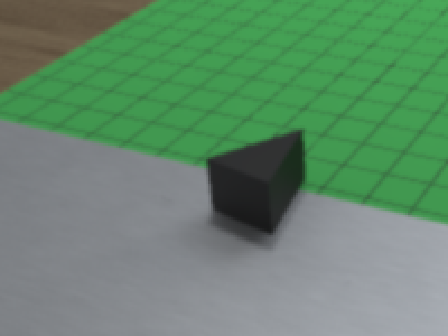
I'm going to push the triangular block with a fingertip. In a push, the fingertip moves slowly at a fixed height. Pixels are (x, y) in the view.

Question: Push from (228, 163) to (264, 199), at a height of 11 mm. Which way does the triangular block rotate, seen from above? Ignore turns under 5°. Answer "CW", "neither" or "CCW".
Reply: CCW
